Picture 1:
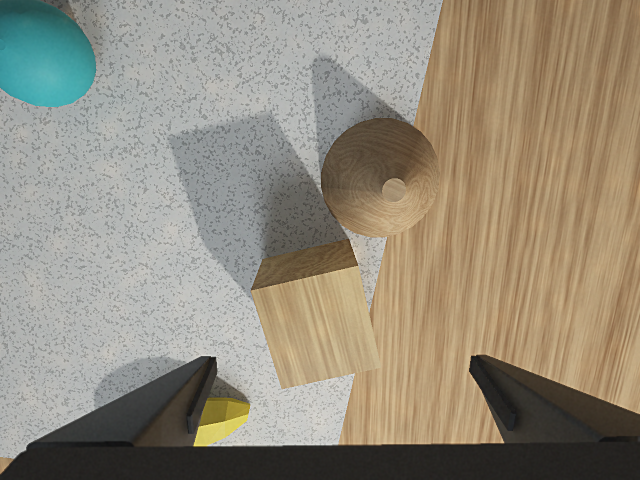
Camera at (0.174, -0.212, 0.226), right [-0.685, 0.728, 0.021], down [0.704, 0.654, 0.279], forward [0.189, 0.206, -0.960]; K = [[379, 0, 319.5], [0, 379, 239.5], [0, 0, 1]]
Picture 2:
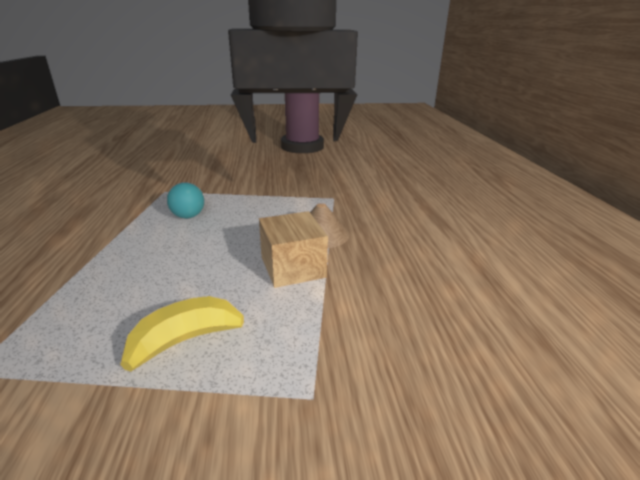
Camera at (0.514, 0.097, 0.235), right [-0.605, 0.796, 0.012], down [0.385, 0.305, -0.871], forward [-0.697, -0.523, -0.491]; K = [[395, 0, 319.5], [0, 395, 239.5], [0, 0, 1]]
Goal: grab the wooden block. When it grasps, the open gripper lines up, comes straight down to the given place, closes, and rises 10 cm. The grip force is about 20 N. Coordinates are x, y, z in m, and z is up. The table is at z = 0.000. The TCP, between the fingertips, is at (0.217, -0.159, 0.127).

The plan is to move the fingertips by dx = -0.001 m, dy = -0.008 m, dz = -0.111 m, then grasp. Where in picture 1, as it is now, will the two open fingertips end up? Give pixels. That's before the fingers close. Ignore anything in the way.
(252, 241) and (384, 241)

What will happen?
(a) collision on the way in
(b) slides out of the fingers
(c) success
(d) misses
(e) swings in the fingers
b
